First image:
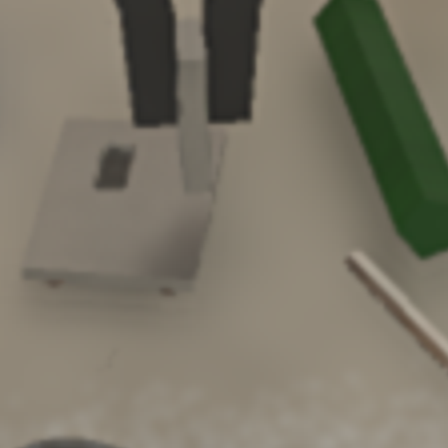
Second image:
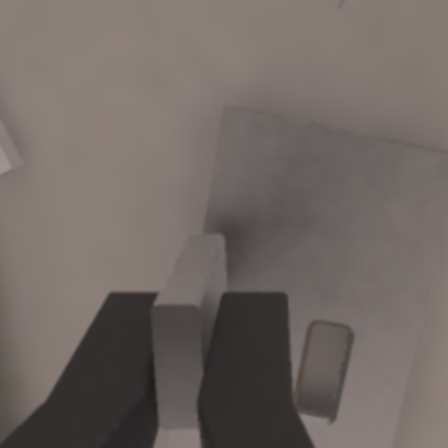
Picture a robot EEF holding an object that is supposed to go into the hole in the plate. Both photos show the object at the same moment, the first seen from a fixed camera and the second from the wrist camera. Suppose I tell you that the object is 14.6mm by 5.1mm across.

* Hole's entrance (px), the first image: [114, 166]
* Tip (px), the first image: [195, 171]
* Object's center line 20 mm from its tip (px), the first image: [191, 84]
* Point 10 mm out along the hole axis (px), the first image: [113, 124]
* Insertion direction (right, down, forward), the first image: [0.07, 0.79, 0.61]
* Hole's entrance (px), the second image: [322, 373]
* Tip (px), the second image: [207, 286]
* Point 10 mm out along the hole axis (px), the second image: [319, 400]
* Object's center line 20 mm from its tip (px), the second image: [189, 336]
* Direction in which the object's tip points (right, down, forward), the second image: [-0.04, -0.34, 0.94]
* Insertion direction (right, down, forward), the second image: [0.00, -0.34, 0.94]
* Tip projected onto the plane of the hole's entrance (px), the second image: [216, 268]
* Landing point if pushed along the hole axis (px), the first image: [195, 209]
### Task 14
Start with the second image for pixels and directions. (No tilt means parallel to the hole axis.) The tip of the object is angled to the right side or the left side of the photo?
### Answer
It is angled to the left side.
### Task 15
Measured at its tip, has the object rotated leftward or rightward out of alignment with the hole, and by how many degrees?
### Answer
Leftward, 2.0°
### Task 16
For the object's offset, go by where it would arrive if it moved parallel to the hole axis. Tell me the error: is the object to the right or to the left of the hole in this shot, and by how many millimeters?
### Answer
To the left, 19 millimeters
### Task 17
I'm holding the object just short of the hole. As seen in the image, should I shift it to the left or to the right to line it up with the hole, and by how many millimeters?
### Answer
To the right, 19 mm
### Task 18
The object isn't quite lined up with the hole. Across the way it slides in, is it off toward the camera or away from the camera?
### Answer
toward
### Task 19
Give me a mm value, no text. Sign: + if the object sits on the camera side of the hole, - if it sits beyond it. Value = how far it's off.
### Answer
12
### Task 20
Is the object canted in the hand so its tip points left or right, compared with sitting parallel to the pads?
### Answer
Left
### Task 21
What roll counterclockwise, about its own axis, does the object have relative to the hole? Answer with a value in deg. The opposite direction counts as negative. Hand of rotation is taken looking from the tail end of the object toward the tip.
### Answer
11.9
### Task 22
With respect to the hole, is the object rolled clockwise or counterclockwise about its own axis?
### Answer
Counterclockwise
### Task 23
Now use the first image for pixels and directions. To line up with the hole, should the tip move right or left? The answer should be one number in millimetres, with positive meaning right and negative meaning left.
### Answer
-16
